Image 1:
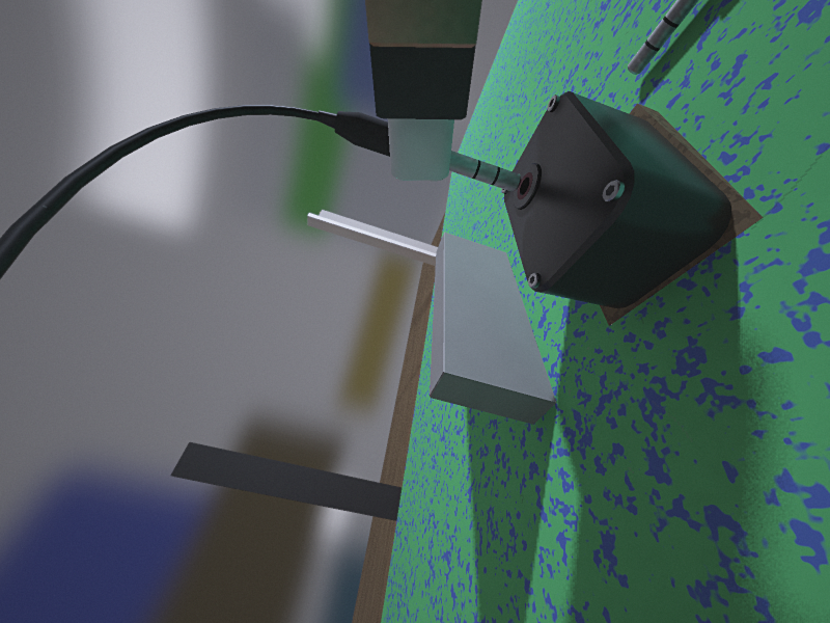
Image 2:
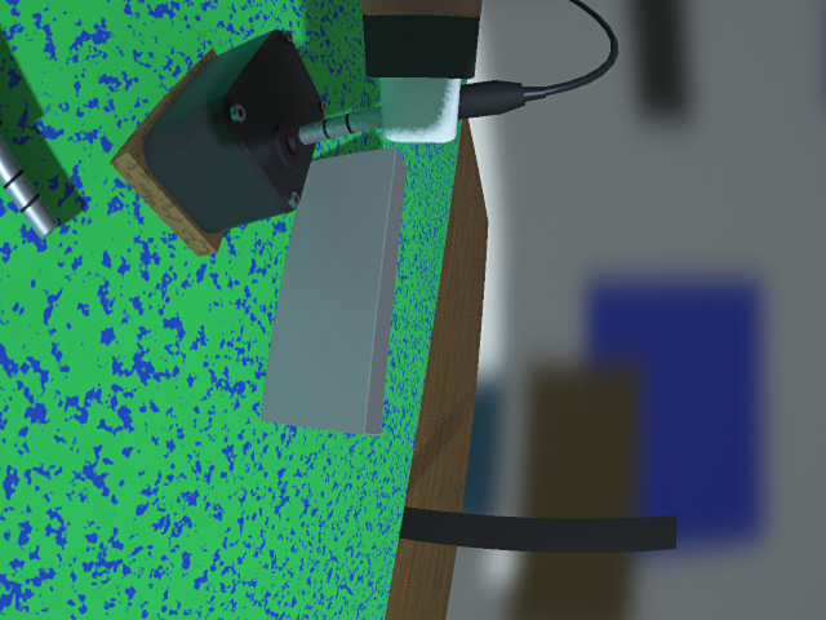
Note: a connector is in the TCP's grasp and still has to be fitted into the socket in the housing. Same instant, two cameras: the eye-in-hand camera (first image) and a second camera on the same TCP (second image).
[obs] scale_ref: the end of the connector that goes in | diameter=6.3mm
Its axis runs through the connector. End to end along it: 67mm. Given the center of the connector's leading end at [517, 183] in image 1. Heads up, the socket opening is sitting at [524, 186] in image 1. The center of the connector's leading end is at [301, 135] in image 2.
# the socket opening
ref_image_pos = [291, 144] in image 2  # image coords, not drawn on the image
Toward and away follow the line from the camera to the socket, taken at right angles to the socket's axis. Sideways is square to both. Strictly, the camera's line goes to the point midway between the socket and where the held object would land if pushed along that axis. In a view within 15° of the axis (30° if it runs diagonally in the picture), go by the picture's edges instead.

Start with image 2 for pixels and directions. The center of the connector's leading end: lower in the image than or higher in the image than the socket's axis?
Higher

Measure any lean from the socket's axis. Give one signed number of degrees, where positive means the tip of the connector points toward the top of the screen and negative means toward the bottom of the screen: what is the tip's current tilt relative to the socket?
1.9

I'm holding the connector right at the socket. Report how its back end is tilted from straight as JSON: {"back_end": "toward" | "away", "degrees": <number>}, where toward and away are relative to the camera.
{"back_end": "toward", "degrees": 4.0}

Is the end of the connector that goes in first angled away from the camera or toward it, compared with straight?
away

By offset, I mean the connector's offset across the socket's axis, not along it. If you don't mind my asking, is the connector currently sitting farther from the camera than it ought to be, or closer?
farther

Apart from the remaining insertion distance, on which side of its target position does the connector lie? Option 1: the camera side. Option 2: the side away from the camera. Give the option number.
2
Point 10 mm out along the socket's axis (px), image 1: [500, 179]
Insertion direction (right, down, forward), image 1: [0.96, 0.17, 0.21]
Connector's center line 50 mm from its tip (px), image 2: [461, 102]
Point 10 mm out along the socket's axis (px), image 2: [319, 135]
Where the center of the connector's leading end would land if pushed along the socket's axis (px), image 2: [291, 139]
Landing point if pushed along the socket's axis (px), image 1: [527, 186]

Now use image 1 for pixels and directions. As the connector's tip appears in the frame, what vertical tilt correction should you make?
Tip tilted up

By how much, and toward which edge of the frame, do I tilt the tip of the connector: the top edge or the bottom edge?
2.2° toward the top edge

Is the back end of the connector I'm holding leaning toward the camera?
No.

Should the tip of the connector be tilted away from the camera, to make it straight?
Yes
